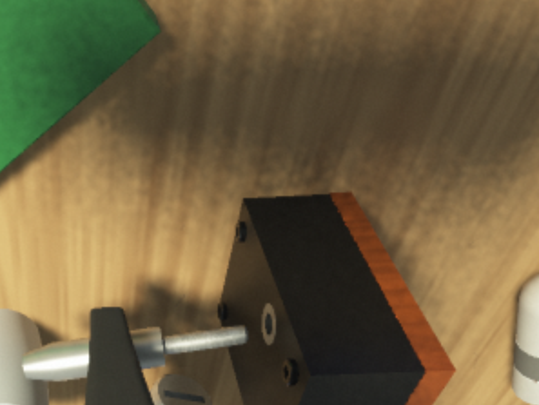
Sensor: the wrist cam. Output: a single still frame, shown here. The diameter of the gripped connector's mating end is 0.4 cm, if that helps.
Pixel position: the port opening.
(268, 324)
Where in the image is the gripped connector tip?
(246, 333)
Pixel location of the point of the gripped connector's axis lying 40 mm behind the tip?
(64, 360)
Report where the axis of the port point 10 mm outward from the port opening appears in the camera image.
(220, 326)
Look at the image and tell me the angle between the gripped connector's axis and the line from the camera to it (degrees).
81°
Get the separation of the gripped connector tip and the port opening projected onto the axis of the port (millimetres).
3.5 mm
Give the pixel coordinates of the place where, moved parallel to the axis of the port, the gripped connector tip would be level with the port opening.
(263, 333)
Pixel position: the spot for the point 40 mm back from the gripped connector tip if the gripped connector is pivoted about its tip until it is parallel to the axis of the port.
(61, 341)
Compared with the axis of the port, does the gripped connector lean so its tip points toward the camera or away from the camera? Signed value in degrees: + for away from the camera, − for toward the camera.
-8
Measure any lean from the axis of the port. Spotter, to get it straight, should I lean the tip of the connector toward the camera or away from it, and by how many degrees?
Away from the camera, 8°
